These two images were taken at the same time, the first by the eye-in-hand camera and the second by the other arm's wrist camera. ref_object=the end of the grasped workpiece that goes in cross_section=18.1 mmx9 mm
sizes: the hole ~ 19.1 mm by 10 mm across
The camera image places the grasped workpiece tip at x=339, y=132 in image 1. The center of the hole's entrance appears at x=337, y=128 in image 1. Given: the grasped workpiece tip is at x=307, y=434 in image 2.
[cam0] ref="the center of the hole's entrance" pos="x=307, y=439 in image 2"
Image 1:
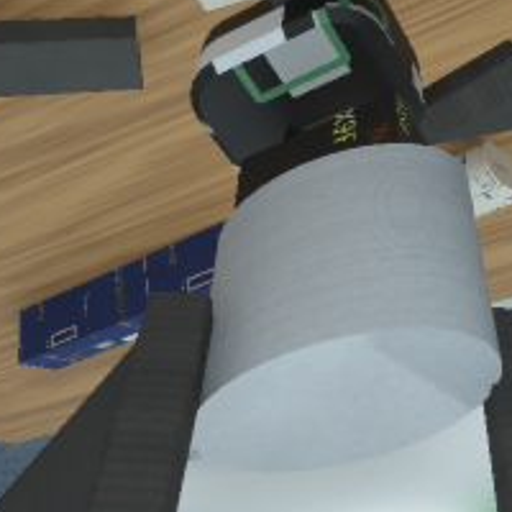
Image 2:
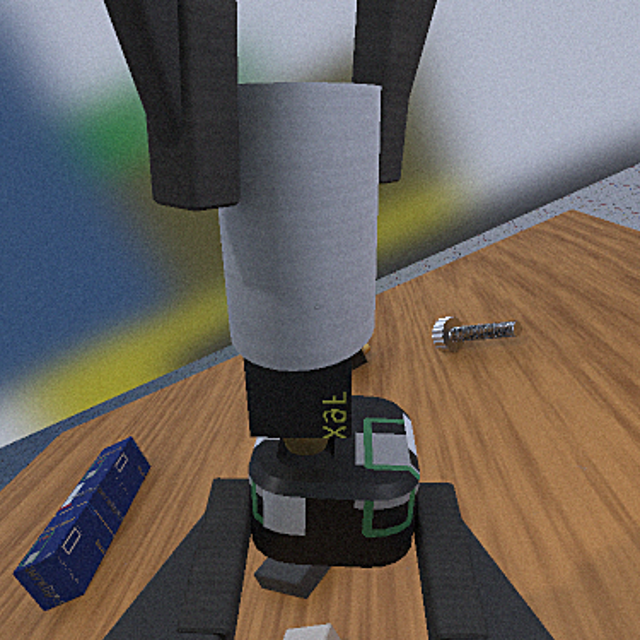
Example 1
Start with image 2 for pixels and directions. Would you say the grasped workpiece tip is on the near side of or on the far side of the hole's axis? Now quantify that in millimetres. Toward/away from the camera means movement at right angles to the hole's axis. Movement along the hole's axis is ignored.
Near side, 0.5 mm
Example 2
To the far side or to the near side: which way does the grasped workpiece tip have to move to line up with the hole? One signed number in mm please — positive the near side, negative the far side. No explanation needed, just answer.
-0.5
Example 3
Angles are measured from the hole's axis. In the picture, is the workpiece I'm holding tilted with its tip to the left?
No
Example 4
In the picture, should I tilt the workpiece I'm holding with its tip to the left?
Yes
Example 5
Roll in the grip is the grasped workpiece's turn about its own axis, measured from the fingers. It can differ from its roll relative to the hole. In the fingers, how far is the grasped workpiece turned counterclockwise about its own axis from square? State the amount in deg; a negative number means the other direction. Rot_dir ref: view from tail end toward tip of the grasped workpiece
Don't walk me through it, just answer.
+31
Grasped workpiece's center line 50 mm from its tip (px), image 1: x=339, y=375
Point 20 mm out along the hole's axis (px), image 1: x=334, y=204
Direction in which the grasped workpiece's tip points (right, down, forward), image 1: [-0.01, -0.65, 0.76]
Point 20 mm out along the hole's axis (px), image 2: x=308, y=336
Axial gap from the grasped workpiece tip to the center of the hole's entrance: 1.4 mm
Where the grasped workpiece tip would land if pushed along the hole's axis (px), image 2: x=307, y=441
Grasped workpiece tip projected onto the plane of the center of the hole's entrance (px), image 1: x=339, y=127
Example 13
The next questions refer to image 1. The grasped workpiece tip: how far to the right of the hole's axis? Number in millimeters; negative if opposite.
+0.3
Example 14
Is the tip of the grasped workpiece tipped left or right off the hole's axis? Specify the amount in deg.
Left, 1°
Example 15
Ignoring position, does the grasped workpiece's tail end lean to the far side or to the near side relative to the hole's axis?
Far side
